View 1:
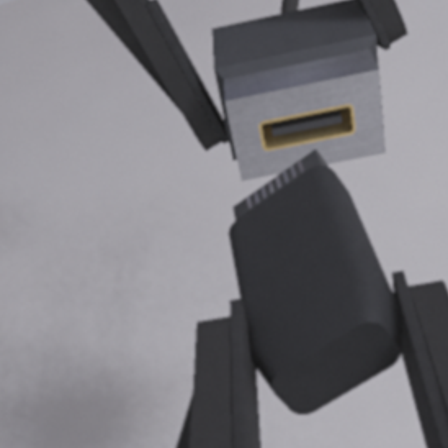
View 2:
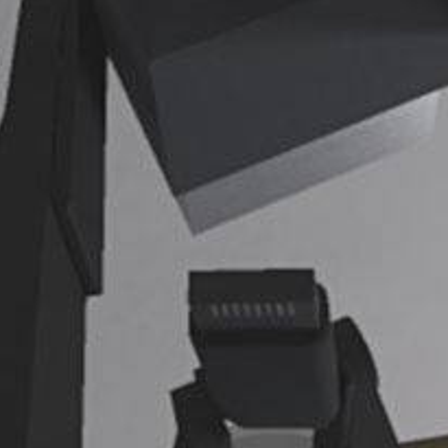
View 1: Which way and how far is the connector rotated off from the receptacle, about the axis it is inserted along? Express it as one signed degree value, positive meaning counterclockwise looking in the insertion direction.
+25°
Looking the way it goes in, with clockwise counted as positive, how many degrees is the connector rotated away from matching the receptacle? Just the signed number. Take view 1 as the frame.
-25
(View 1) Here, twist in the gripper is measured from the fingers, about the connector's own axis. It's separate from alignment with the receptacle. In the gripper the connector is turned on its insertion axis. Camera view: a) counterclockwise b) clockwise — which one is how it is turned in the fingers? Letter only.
a
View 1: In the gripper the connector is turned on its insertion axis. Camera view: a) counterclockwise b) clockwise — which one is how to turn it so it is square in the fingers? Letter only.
b
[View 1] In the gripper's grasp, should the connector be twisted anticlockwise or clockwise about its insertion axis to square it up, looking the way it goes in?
Clockwise
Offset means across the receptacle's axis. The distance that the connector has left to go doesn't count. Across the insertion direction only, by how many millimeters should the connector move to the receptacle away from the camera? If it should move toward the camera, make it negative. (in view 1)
+4 mm
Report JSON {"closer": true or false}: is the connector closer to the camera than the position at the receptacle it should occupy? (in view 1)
{"closer": true}
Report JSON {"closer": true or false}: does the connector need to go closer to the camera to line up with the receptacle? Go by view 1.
{"closer": false}
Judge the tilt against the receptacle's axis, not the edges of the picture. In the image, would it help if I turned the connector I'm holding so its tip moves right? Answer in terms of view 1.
Yes
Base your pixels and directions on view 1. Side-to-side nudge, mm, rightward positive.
6 mm
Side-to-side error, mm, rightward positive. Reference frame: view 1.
-6 mm
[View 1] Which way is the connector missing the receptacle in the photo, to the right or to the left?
It's missing it to the left.
